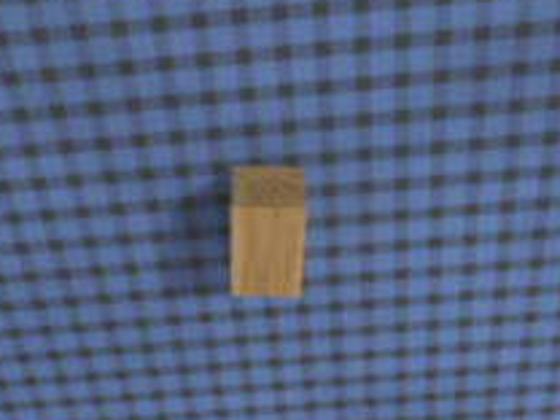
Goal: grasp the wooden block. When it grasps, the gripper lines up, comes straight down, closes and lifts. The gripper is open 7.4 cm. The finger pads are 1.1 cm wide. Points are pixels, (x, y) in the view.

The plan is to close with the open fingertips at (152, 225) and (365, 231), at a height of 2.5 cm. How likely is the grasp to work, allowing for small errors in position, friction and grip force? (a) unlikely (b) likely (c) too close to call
b
